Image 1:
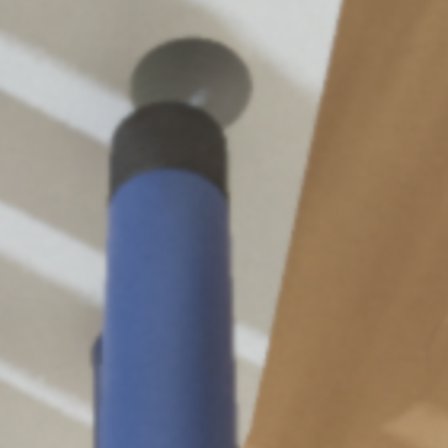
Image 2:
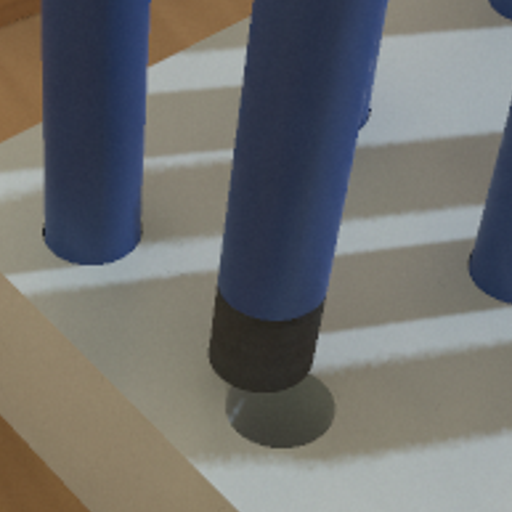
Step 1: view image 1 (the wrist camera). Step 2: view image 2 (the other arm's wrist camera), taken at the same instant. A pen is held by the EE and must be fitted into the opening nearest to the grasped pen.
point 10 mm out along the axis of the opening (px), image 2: [290, 333]
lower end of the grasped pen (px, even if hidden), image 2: [259, 362]
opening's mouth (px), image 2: [279, 406]
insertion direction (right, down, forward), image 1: [-0.03, -0.62, 0.79]
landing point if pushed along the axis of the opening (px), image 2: [258, 370]
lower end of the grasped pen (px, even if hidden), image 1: [168, 142]

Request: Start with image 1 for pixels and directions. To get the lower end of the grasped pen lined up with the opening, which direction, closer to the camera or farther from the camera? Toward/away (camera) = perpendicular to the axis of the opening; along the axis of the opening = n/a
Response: closer

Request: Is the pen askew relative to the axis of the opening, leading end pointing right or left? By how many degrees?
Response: 1.7 degrees right

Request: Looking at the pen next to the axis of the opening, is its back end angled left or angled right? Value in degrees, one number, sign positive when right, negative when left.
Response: -1.7
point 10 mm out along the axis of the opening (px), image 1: [195, 159]
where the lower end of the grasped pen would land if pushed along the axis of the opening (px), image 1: [168, 133]
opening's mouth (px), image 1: [190, 88]
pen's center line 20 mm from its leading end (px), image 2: [285, 201]

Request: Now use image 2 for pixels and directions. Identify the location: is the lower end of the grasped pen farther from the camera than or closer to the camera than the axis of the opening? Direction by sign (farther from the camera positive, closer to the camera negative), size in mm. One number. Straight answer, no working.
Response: +4.3
